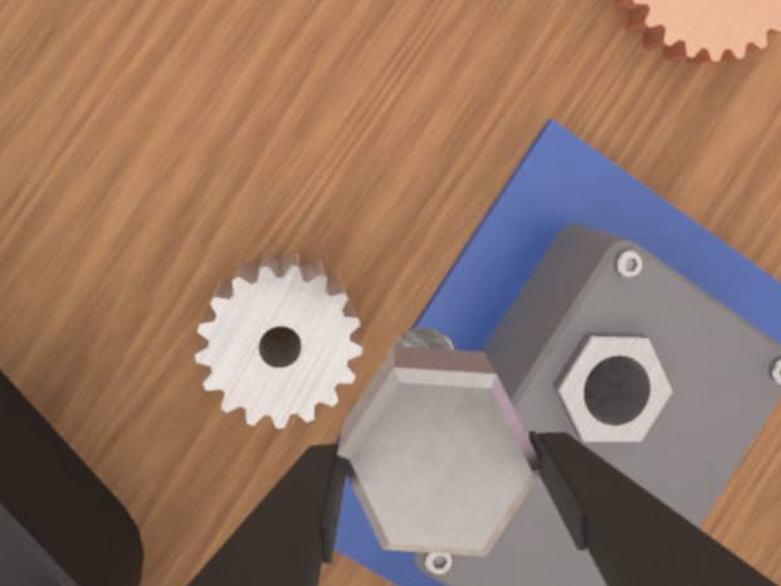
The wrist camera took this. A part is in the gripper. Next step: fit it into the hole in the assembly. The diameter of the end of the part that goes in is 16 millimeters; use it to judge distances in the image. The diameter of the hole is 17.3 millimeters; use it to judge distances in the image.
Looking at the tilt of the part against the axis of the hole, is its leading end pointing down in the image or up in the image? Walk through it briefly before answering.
Leading end at (422, 362)
50 mm back along its center line: (436, 442)
If it were straight, that would be at (487, 471)
The difference has a component of 30.2 px up in the image
At about 6.53 px/mm, that's 30.2 / 6.53 = 4.6 mm
Its tail end leans asin(4.6 / 50) = 5° that way, so its leading end points down in the image
Answer: Down
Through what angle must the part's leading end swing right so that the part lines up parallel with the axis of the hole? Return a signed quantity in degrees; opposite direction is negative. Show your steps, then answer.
Leading end at (422, 362)
50 mm back along its center line: (436, 442)
If it were straight, that would be at (487, 471)
The difference has a component of 49.3 px left
At about 6.5 px/mm, that's 49.3 / 6.5 = 7.6 mm
Its tail end leans asin(7.6 / 50) = 9° that way, so its leading end points right
Answer: -9
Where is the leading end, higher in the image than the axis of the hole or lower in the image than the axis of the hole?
Higher
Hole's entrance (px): (617, 390)
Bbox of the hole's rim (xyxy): [583, 355, 650, 425]
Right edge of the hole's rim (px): (650, 388)
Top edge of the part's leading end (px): (422, 329)
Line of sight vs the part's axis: 13°
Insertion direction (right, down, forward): [-0.15, -0.04, 0.99]
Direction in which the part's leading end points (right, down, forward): [0.00, 0.05, 1.00]
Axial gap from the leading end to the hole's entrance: 8.4 mm
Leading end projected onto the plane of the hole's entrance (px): (415, 350)
